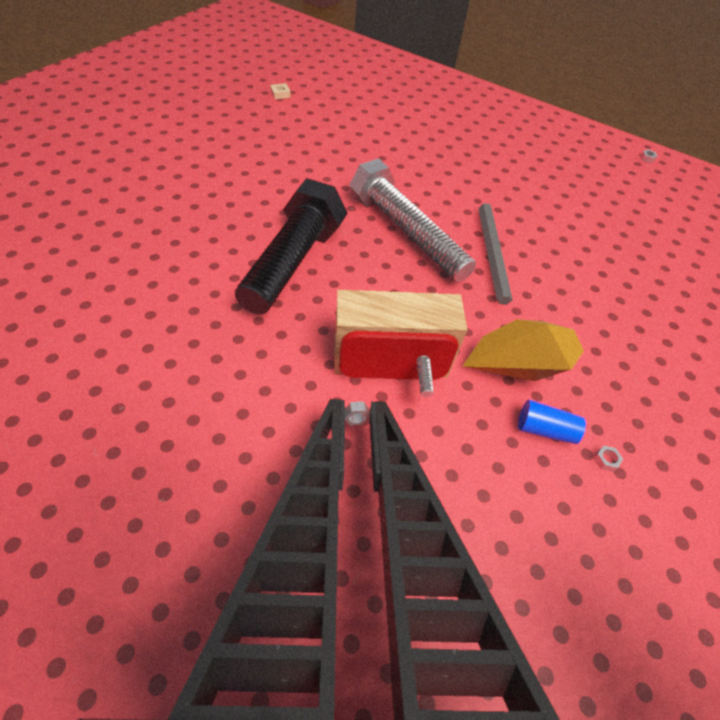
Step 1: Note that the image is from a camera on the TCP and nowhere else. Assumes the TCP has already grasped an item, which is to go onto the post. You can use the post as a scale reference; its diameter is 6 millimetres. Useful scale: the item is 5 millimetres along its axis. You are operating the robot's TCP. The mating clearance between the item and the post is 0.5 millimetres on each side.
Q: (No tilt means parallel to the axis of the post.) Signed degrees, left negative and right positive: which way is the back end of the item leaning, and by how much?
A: +7°
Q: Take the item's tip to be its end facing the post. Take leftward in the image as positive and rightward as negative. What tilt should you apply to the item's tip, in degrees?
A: -7°
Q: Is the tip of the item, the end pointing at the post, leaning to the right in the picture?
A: No
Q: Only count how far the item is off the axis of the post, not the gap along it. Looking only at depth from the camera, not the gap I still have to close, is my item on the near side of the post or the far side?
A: It's on the near side.
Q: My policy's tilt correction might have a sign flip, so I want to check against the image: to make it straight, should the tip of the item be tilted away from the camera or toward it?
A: The tip should be tilted toward the camera.
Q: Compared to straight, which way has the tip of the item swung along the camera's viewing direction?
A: Away from the camera
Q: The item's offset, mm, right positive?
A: -31 mm
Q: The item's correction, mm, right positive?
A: 31 mm
